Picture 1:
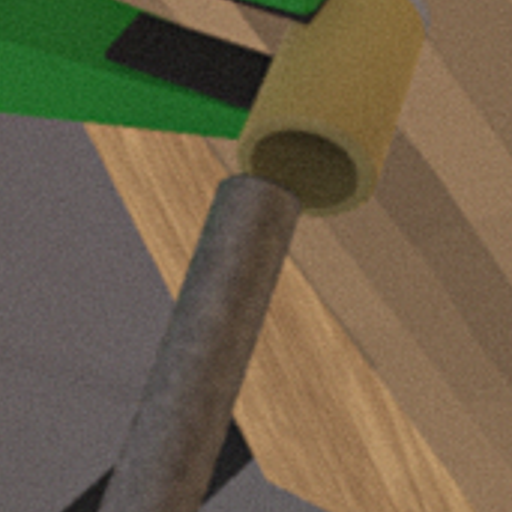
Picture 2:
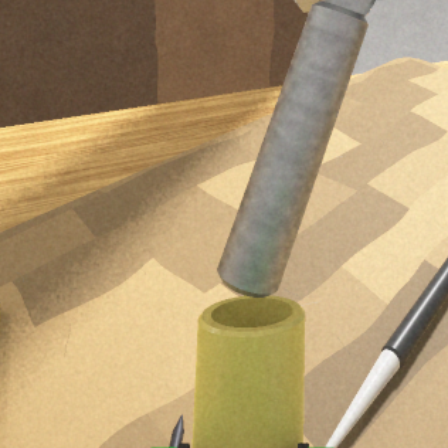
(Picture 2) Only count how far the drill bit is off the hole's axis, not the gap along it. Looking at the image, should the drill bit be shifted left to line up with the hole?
No

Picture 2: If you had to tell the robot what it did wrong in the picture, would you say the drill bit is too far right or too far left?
I'd say it's too far left.

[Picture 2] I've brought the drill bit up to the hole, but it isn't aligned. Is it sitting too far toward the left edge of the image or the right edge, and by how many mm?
The left edge, 1 mm

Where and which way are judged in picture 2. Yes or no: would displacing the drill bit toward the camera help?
No

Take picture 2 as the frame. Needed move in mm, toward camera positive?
-3 mm

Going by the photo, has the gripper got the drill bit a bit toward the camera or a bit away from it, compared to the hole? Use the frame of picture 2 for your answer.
A bit toward the camera, 3 mm.

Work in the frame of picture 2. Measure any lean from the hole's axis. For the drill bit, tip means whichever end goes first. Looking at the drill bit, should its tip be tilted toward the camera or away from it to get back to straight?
toward

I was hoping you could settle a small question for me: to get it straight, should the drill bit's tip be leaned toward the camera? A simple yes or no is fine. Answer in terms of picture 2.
Yes

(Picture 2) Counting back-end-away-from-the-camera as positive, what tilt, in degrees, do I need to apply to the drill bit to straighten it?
5 degrees

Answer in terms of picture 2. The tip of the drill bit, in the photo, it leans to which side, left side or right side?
left
